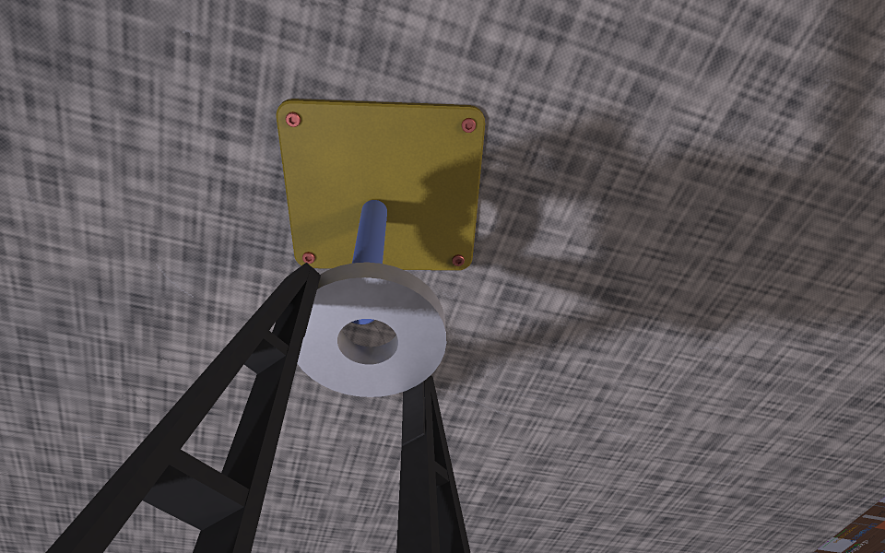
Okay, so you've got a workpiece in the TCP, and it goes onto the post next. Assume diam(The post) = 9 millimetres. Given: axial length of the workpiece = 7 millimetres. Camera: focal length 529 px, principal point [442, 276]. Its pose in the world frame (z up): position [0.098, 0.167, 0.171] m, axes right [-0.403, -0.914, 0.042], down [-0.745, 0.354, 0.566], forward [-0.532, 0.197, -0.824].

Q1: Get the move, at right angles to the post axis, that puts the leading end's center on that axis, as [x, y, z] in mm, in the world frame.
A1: [3.1, 1.3, 0.0]
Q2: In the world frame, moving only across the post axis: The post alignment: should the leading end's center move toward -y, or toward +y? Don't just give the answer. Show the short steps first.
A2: Move to the right ≈ -2.8 mm, along [-0.56, -0.83, 0.00]
Move further from the camera ≈ -1.8 mm, along [-0.83, 0.56, 0.00]
y: -2.8 × -0.83 + -1.8 × 0.56 = 1.3 mm
=> +y
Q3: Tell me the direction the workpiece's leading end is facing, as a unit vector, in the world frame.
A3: [0.00, 0.00, -1.00]
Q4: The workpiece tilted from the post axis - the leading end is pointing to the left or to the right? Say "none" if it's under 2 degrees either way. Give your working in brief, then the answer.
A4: Leading end at [369, 325]
10 mm back along its center line: [366, 351]
If it were straight, that would be at [366, 351]
The difference has a component of 0.0 px to the right
At about 4.11 px/mm, that's 0.0 / 4.11 = 0.0 mm
Its rear end leans asin(0.0 / 10) = 0° that way
=> none
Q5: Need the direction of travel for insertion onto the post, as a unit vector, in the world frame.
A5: [0.00, 0.00, -1.00]
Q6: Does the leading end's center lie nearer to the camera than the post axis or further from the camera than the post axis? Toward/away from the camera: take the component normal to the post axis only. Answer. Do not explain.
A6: further
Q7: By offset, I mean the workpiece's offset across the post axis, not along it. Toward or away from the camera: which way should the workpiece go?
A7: Toward the camera
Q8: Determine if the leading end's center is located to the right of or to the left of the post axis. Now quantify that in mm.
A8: right, 2.8 mm
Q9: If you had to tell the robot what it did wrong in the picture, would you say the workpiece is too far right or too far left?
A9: I'd say it's too far right.
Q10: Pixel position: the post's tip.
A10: [360, 313]
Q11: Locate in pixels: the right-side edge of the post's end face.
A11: [374, 315]
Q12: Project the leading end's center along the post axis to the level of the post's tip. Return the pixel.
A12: [370, 320]
